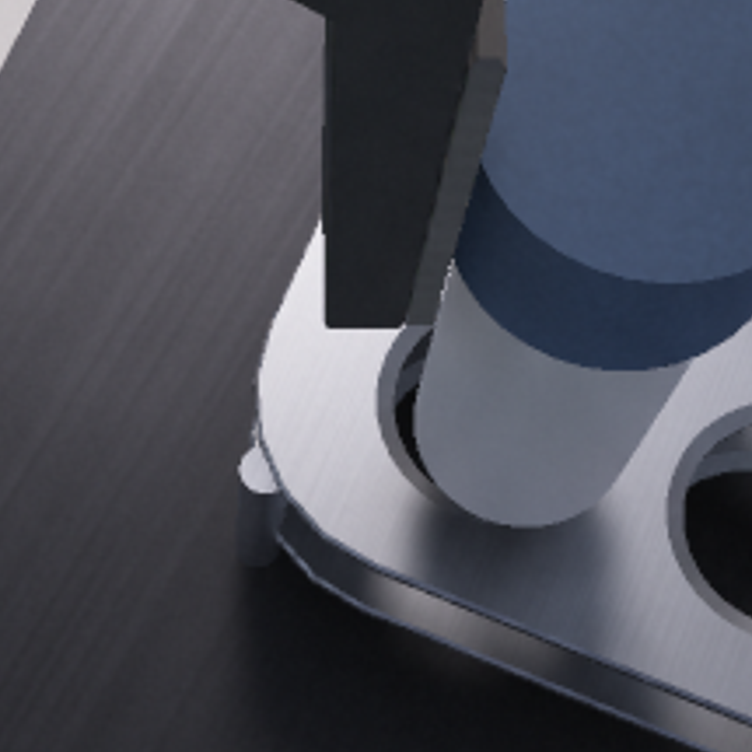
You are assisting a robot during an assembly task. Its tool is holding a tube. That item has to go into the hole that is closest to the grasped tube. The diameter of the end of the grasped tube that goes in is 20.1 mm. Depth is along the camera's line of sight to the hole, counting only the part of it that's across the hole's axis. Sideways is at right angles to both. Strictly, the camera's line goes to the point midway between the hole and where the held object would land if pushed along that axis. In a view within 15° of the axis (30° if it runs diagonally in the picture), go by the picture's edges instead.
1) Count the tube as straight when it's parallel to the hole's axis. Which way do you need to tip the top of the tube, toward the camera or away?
away
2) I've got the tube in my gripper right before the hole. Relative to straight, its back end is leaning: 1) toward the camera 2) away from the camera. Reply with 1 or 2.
1
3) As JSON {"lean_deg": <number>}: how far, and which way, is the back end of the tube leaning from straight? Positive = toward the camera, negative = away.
{"lean_deg": 2}
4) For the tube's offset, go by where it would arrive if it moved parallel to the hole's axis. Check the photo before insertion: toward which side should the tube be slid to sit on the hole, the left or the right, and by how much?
The left, 2.4 mm
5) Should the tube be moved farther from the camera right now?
Yes
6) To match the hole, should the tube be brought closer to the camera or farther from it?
Farther
